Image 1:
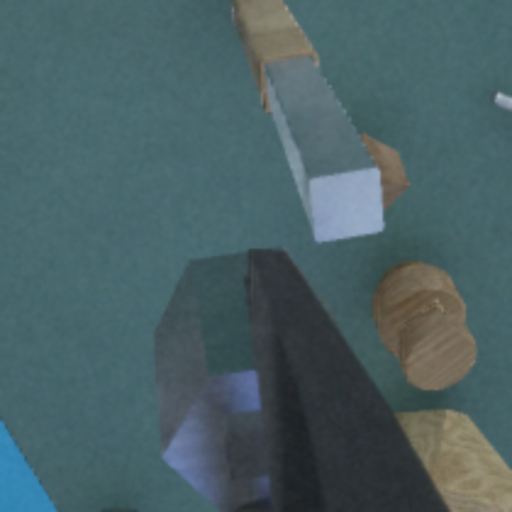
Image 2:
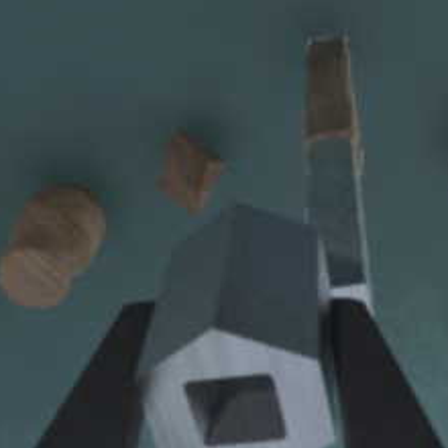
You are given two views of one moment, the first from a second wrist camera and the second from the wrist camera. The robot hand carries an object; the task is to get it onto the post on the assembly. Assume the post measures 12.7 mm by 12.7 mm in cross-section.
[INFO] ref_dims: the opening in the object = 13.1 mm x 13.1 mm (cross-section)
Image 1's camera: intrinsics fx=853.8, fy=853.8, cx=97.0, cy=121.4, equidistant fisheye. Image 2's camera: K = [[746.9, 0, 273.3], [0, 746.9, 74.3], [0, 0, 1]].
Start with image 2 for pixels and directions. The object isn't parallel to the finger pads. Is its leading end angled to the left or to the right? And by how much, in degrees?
4° right

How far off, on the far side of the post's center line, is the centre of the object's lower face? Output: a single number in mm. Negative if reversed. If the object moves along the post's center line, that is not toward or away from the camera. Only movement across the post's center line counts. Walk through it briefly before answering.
Image 2: leading end at (253, 270), post at (340, 313)
Image 1: leading end at (242, 319), post at (347, 205)
Let g be the gap along the axis, d the offset away from image 2's camera, and s the offset to the right in image 2
s ≈ -17.1 mm
In image 2 it looks -7.8 mm out along the axis: 0.62 g + 0.78 d + 0.07 s = -7.8
In image 1 it looks -23.9 mm across the axis (right is positive): 0.86 d + 0.51 s = -23.9
Solving: g = 11.6 mm, d = -17.6 mm
Answer: -17.6

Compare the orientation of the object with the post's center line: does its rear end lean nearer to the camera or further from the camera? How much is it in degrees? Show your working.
If it were straight, the object would be seen about 35° from end-on
It's seen about 39° from end-on
Its rear end leans 39 - 35 = 4° further from the camera, so its leading end points nearer to the camera
Answer: 4° further

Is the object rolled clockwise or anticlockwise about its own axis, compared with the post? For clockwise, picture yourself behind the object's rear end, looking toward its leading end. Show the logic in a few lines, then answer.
Across its leading end, its midline runs from (183, 279) to (325, 262)
Matched to the post, that would run from (183, 281) to (325, 259)
So it's rolled about 2° clockwise
Answer: clockwise
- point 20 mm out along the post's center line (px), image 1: (371, 261)
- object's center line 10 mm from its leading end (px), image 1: (251, 353)
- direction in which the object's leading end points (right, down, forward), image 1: [0.01, -0.35, 0.94]
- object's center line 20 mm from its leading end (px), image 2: (243, 351)
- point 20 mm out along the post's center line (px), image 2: (343, 385)
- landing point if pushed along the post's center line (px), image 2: (258, 236)
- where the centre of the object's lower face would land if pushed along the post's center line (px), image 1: (237, 284)

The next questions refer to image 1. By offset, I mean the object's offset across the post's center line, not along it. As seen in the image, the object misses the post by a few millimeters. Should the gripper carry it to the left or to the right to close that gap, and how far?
To the right, 22.7 mm

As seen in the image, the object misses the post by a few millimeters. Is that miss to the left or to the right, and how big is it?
To the left, 22.7 mm
